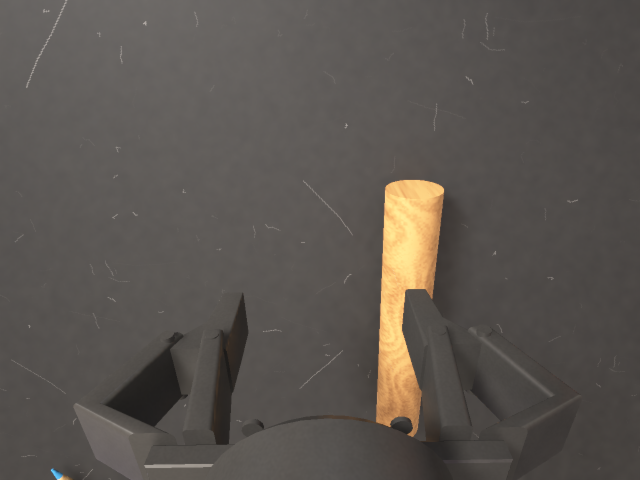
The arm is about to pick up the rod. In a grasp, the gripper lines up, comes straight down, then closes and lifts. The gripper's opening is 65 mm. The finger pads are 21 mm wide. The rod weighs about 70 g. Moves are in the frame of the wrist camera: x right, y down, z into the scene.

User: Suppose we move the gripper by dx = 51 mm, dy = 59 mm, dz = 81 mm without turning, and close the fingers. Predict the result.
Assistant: It slips out of the fingers as they lift.

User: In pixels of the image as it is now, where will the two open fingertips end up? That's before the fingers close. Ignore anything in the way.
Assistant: (352, 383) and (456, 381)

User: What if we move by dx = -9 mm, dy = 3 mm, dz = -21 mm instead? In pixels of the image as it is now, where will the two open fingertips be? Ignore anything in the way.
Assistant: (210, 332) and (391, 329)

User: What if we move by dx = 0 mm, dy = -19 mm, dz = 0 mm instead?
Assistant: (246, 268) and (403, 264)

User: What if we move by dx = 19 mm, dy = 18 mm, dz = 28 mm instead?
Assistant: (295, 338) and (429, 336)

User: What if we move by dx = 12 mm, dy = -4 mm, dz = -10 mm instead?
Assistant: (273, 308) and (440, 305)

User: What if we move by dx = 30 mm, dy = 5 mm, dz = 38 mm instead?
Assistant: (318, 308) and (446, 306)

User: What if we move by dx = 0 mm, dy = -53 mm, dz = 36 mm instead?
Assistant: (259, 195) and (388, 192)

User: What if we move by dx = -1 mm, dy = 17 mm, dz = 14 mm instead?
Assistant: (249, 344) and (393, 341)
